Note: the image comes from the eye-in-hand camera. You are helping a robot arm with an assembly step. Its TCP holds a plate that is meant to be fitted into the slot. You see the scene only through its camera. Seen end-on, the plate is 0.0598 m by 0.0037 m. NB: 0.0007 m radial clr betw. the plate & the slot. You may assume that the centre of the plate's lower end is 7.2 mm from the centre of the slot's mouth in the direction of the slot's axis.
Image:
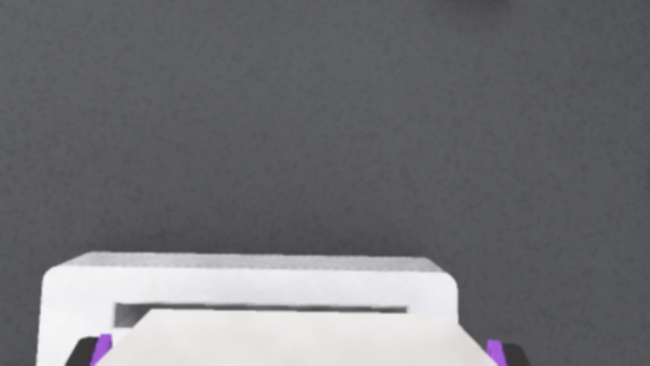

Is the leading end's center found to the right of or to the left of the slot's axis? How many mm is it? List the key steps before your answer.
Leading end at (299, 321), slot at (260, 318)
Gap along the axis ≈ 7.2 mm
Pushed straight in, it lands at (299, 315)
Its miss has a component of 39.6 px right
Scale that way ≈ 4.79 px/mm
Offset = 39.6 / 4.79 = 8.3 mm
=> 8.3 mm right
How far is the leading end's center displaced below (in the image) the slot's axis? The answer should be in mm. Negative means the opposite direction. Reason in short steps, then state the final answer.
Leading end at (299, 321), slot at (260, 318)
Gap along the axis ≈ 7.2 mm
Pushed straight in, it lands at (299, 315)
Its miss has a component of 2.7 px toward the top of the picture
Scale that way ≈ 5.1 px/mm
Offset = 2.7 / 5.1 = 0.5 mm
=> -0.5
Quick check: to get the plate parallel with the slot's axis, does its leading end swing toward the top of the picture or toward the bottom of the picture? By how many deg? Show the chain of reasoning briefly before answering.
Leading end at (299, 321)
30 mm back along its center line: (299, 351)
If it were straight, that would be at (299, 351)
The difference has a component of 0.0 px toward the bottom of the picture
At about 6.33 px/mm, that's 0.0 / 6.33 = 0.0 mm
Its back end leans asin(0.0 / 30) = 0° that way
=> 0°
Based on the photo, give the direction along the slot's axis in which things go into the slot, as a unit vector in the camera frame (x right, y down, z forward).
[0.01, 0.23, 0.97]
